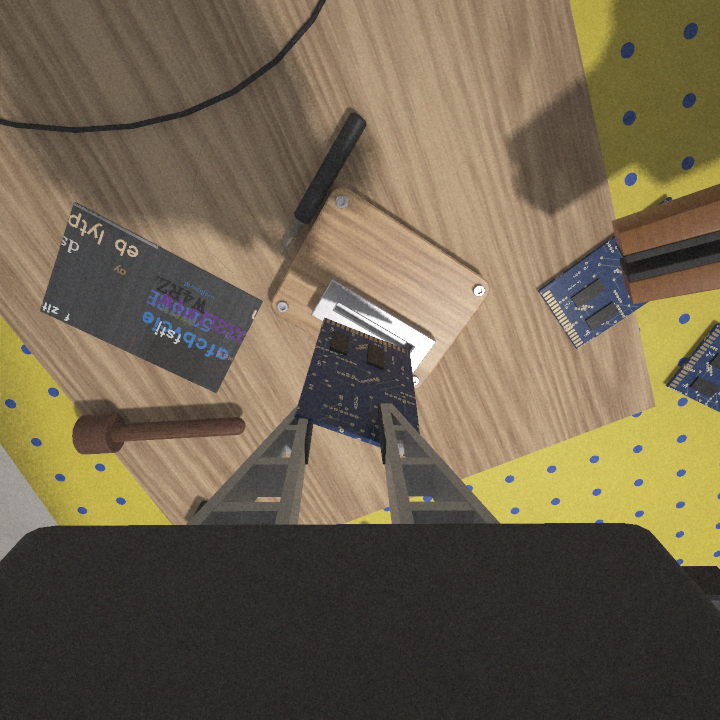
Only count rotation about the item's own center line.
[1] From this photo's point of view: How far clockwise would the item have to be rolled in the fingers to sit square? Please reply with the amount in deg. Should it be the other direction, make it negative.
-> -21
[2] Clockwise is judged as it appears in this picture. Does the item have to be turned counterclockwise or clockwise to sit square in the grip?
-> Counterclockwise
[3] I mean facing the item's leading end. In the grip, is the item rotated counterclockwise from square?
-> Yes
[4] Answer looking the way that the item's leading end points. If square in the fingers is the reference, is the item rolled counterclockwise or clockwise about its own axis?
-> Clockwise
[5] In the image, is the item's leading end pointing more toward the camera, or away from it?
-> Away
